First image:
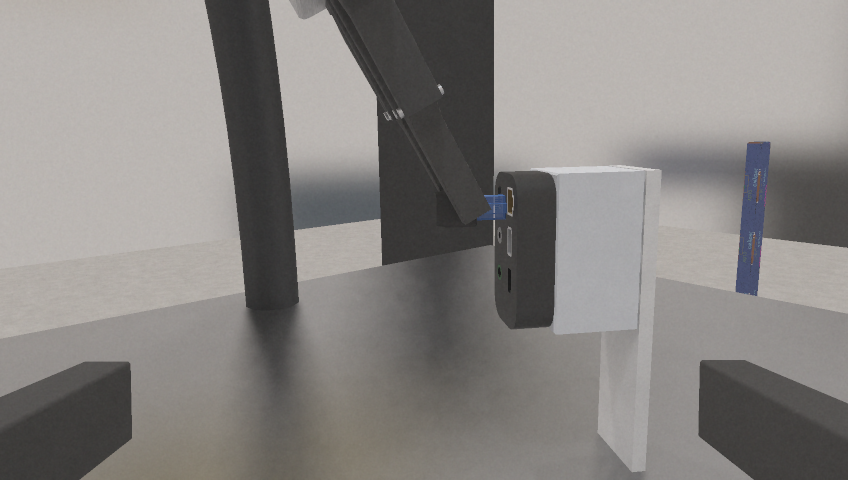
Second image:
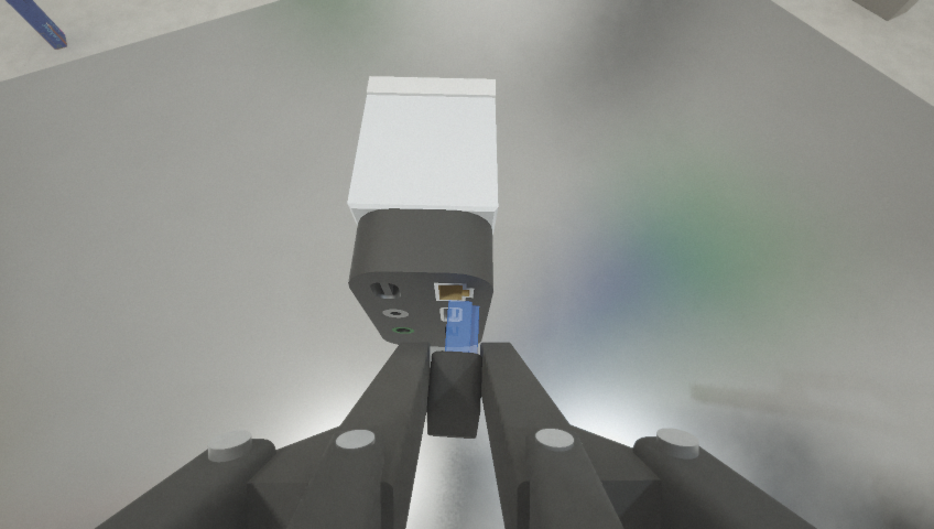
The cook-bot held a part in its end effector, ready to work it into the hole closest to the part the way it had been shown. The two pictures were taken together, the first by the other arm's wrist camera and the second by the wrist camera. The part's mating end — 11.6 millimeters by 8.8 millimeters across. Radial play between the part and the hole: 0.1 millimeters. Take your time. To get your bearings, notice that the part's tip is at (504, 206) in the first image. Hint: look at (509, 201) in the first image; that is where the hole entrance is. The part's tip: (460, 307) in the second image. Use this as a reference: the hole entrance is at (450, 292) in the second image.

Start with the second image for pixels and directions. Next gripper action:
Tilt the part's rear end 2° right, pivoting on its tip. Shift the part 3 mm left and 2 mm towards the camera. Then slide it straight in.
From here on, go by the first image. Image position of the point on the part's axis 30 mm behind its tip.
(444, 208)
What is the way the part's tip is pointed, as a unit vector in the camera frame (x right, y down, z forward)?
[0.99, -0.04, 0.10]
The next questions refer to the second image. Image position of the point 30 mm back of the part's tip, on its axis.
(453, 416)
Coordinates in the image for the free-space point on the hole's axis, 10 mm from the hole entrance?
(449, 325)
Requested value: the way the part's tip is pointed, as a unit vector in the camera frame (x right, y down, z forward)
[0.06, -0.90, 0.44]
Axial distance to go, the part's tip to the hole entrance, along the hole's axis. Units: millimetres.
4 mm
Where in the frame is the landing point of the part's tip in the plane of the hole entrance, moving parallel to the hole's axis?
(460, 295)
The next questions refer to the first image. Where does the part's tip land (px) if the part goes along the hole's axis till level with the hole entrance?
(511, 206)
